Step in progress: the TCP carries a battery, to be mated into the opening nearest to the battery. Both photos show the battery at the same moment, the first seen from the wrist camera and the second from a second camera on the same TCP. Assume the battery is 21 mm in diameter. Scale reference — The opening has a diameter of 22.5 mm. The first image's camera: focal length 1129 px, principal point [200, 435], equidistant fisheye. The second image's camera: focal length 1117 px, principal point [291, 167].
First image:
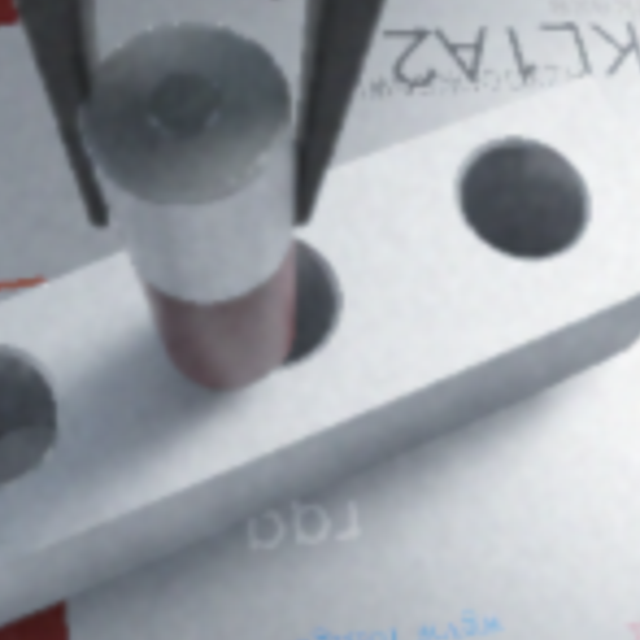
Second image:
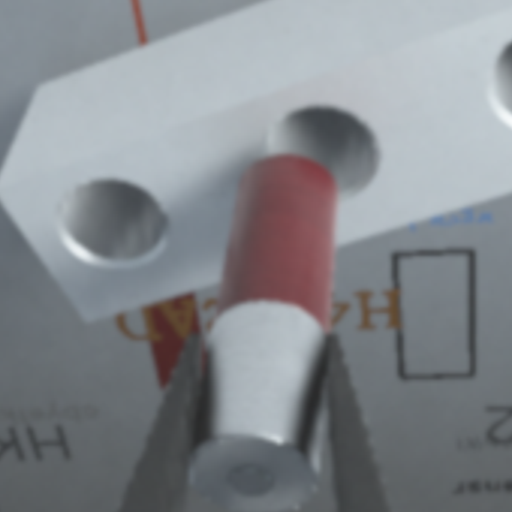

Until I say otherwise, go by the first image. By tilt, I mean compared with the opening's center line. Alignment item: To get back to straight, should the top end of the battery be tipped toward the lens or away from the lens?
The top end should be tipped 4° away from the lens.
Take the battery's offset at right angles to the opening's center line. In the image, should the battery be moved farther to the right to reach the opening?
Yes
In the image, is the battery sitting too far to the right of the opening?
No
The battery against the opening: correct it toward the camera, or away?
away
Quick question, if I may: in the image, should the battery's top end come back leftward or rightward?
It should come back 2° rightward.
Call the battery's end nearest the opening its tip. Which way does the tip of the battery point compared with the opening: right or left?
Right
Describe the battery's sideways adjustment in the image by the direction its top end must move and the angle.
Right, 2°
